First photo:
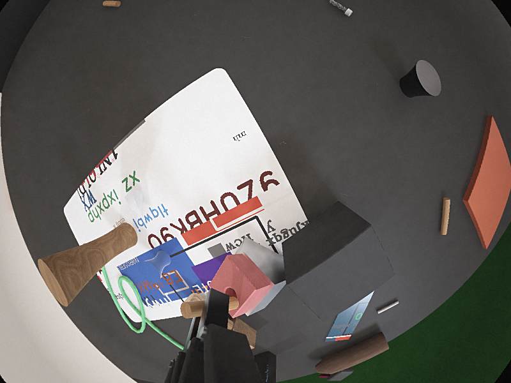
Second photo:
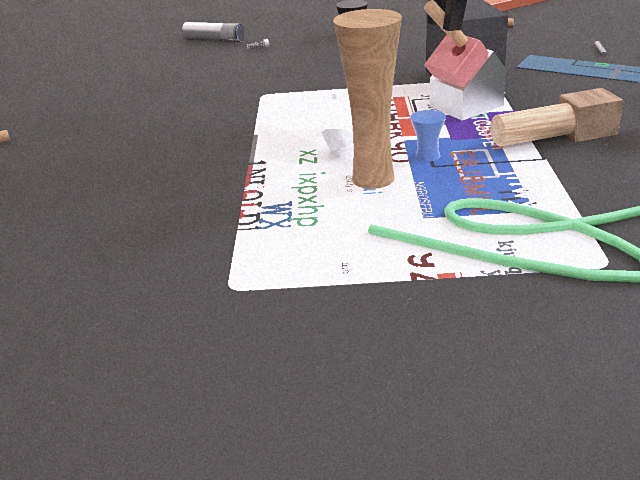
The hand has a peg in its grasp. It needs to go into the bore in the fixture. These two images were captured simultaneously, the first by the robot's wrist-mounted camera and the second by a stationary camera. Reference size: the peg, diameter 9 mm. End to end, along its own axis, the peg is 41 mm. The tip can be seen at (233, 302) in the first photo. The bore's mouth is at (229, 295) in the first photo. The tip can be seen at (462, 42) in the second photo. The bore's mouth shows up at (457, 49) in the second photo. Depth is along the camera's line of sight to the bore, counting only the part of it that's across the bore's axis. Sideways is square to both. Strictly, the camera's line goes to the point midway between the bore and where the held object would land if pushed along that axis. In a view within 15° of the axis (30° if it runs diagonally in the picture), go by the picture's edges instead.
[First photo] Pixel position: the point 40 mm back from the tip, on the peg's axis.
(187, 310)
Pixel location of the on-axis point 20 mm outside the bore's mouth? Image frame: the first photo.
(207, 301)
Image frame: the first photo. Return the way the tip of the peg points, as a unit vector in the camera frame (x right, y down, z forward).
[0.53, 0.33, 0.78]
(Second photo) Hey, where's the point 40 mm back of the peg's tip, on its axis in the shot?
(429, 5)
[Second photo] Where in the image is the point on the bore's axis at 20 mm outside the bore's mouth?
(445, 32)
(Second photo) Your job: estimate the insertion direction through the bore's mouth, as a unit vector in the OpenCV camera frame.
[0.59, 0.44, 0.68]
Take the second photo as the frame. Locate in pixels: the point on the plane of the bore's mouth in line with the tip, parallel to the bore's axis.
(463, 43)
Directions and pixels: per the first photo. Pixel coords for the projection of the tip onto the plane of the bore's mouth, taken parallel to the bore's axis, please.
(234, 302)
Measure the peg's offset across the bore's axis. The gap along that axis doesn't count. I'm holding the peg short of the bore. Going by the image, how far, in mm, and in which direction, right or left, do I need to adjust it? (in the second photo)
5.7 mm, left
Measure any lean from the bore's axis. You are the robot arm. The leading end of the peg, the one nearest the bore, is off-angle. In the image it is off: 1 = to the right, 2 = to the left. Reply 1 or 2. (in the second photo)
1
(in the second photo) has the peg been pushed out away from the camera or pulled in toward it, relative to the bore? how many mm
pushed out away from the camera, 1.8 mm
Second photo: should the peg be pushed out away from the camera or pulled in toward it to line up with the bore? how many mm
pulled in toward the camera, 1.8 mm
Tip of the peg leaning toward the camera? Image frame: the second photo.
Yes
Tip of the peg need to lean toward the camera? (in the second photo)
No
